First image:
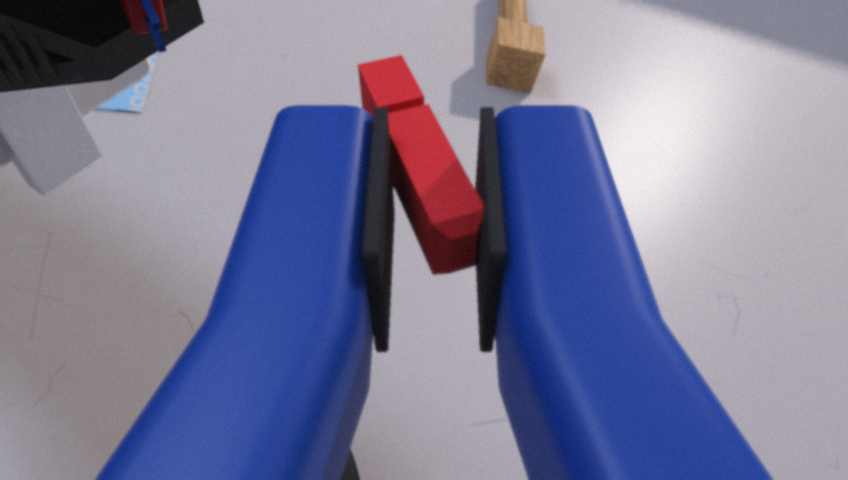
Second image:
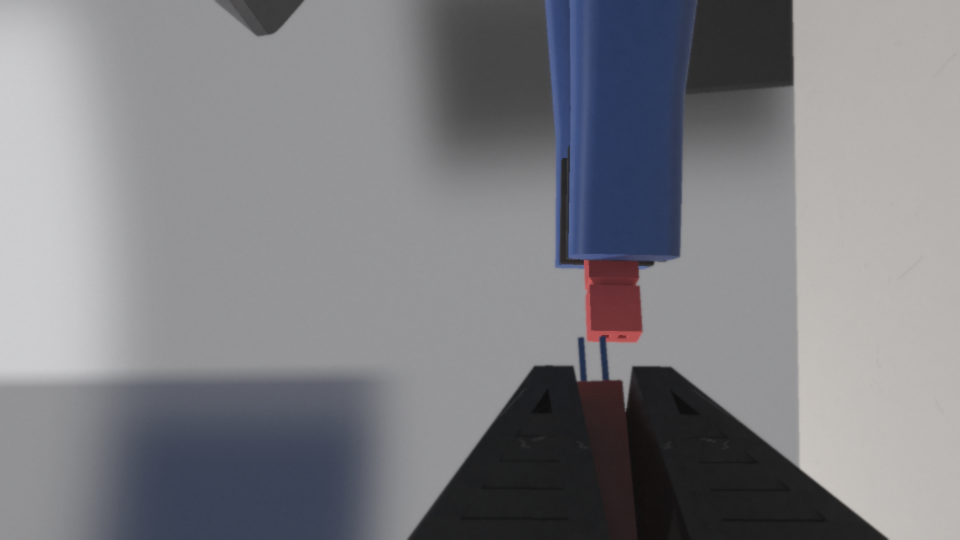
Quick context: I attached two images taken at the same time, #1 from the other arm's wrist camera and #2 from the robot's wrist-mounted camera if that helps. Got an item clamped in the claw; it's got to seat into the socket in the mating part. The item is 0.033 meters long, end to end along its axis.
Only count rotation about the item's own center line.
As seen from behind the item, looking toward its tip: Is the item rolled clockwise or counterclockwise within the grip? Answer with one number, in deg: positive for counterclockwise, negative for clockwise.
+6

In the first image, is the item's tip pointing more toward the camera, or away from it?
toward
